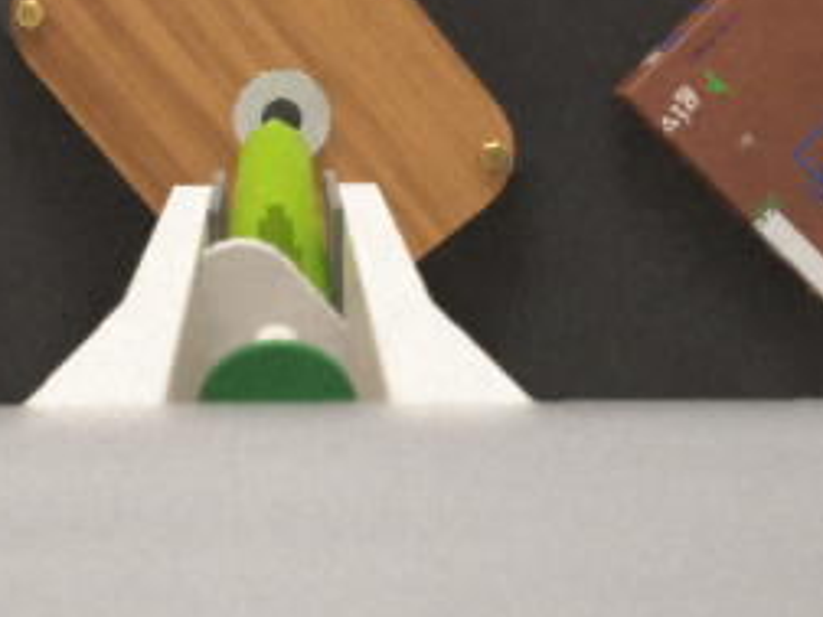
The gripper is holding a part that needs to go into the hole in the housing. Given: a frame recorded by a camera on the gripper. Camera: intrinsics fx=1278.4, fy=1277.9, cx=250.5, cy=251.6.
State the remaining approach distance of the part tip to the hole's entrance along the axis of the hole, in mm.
Can't tell exactly from nearly end-on: roughly 0 to 22 mm. A look from the side would help.

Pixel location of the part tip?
(274, 130)

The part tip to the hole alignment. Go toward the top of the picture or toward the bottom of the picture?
up

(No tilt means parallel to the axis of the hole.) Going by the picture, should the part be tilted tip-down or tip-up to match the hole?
tip-down

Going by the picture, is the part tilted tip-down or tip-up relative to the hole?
tip-up

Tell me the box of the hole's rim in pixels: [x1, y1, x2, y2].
[261, 98, 302, 139]

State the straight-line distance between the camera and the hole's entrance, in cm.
20.1 cm

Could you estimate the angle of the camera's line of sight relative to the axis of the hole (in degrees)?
5.0 degrees

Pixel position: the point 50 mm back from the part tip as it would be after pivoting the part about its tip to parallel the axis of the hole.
(273, 173)

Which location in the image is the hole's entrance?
(281, 118)

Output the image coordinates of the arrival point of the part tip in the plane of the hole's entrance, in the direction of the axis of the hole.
(274, 126)
